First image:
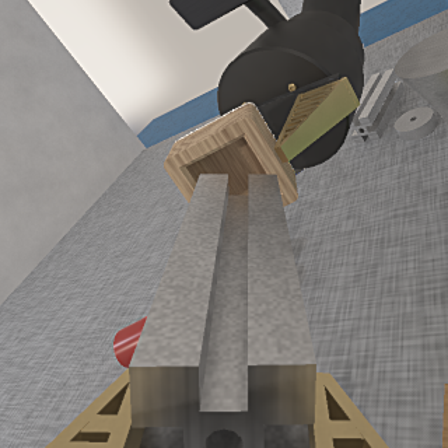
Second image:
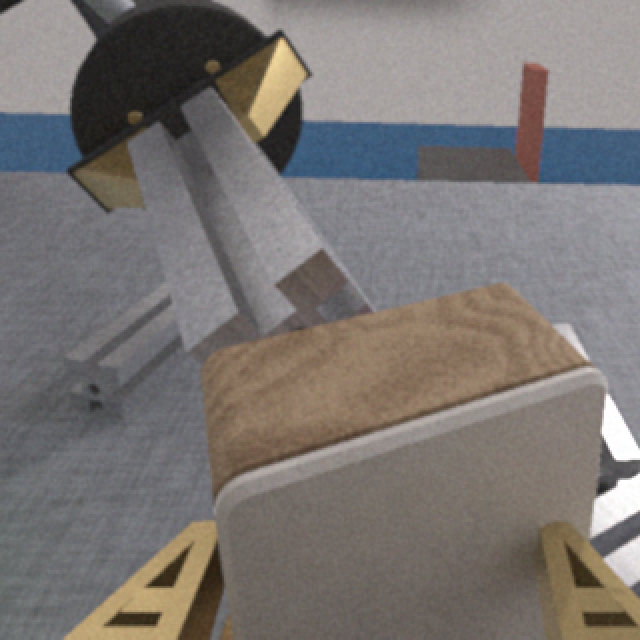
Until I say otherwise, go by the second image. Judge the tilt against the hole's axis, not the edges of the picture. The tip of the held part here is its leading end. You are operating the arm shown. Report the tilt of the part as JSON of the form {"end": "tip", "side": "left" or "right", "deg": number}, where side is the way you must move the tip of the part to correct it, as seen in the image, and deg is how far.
{"end": "tip", "side": "left", "deg": 5}
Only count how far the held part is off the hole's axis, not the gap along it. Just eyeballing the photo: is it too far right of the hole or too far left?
It's too far left.
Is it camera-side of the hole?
Yes.
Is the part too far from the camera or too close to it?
Too close to the camera, by 1.9 mm.
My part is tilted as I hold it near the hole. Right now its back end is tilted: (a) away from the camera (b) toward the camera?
b
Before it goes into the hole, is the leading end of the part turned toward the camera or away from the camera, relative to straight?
away
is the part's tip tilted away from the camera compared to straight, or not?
yes
